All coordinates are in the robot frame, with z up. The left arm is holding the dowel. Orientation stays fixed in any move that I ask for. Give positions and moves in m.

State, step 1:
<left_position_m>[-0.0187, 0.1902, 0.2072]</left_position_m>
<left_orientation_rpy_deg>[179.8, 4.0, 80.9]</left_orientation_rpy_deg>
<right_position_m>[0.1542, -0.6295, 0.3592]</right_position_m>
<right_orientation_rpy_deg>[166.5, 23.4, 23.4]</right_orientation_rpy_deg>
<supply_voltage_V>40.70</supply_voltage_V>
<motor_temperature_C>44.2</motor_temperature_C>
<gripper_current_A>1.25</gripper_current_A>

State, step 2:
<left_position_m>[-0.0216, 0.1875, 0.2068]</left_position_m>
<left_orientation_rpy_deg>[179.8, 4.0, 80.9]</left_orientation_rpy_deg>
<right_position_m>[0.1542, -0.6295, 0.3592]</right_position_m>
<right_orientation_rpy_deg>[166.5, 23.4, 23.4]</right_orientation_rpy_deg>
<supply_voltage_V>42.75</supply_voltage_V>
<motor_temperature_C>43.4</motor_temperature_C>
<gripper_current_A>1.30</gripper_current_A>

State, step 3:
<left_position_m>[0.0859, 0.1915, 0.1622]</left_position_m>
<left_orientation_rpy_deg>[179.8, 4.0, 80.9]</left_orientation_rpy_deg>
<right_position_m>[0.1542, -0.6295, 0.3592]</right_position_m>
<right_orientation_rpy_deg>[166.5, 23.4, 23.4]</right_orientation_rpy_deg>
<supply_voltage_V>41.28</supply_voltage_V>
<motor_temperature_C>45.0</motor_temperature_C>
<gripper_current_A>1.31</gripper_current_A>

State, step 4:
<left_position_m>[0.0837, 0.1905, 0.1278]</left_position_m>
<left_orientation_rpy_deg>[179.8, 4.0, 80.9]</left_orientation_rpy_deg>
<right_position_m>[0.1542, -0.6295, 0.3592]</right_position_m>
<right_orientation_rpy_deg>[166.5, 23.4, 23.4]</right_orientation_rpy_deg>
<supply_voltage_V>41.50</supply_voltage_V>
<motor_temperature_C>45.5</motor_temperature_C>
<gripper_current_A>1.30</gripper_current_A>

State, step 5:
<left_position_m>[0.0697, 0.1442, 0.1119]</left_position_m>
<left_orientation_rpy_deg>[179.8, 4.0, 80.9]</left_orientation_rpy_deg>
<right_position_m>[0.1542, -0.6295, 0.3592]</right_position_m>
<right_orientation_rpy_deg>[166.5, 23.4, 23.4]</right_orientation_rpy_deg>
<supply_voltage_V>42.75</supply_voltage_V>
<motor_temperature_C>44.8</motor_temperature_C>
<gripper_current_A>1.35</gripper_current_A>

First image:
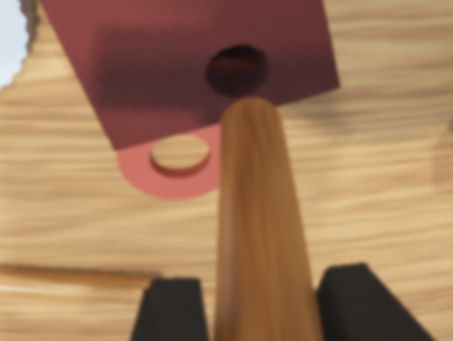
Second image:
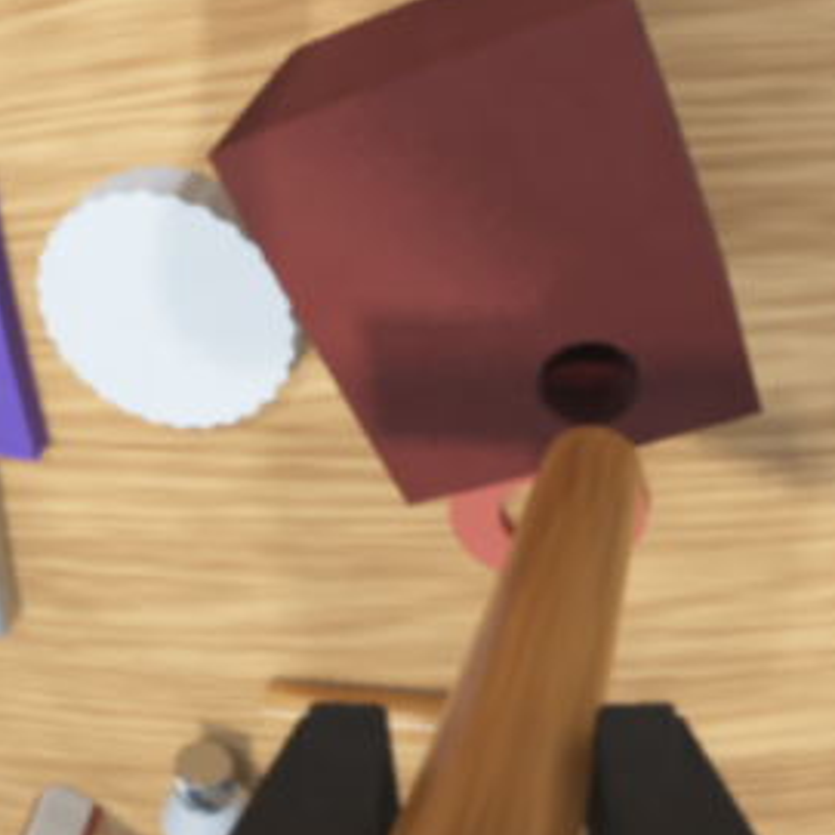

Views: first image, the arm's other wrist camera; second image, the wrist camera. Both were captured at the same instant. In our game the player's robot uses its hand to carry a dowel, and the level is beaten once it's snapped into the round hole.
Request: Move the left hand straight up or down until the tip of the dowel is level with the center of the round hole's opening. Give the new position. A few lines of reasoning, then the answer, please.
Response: Now at [0.0697, 0.1442, 0.1119]
Move by [0.0000, 0.0000, -0.0185]
x: 0.0697 + 0.0000 = 0.0697
y: 0.1442 + 0.0000 = 0.1442
z: 0.1119 - 0.0185 = 0.0934
Final answer: [0.0697, 0.1442, 0.0934]
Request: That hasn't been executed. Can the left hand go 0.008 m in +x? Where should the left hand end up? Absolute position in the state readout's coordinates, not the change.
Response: [0.0777, 0.1442, 0.1119]
